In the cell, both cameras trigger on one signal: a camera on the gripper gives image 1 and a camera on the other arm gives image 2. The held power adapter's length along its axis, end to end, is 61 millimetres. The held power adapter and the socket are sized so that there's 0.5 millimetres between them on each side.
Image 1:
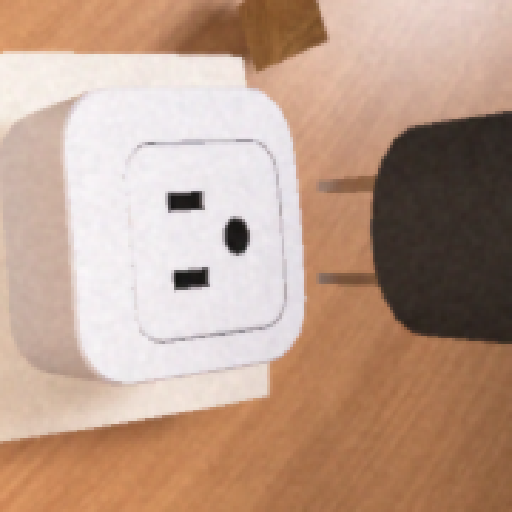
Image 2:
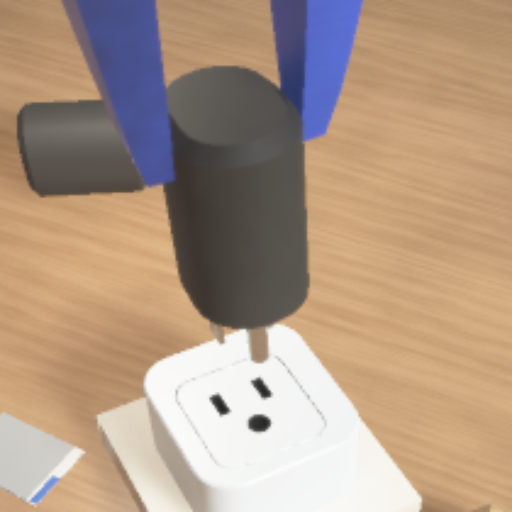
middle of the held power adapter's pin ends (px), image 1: (353, 233)
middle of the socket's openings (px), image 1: (211, 238)
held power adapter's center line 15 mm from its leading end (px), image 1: (426, 231)
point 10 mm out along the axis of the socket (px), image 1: (248, 235)
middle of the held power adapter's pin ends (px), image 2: (250, 342)
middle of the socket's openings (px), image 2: (249, 408)
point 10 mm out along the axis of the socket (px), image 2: (247, 382)
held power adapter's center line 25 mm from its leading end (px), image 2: (241, 258)
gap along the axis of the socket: 29 mm
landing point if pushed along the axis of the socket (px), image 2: (255, 423)
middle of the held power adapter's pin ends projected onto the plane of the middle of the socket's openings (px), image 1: (235, 241)

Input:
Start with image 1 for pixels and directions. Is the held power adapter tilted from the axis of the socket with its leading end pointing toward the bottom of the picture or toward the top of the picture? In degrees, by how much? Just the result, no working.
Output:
2° up

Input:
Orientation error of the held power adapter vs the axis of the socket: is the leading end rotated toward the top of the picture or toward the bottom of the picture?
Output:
up

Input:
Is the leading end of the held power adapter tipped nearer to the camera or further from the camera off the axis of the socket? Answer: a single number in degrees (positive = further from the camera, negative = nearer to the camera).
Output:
+2

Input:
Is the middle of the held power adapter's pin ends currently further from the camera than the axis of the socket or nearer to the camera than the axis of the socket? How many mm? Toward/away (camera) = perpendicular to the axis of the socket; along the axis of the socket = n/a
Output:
5 mm further

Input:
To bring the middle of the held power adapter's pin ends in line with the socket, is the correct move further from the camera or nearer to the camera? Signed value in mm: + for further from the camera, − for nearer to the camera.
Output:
-5

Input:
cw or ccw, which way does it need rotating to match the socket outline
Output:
ccw

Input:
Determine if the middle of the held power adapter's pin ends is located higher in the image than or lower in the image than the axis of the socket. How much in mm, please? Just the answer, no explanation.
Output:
1 mm lower

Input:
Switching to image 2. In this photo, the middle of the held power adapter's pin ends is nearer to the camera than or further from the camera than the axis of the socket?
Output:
nearer
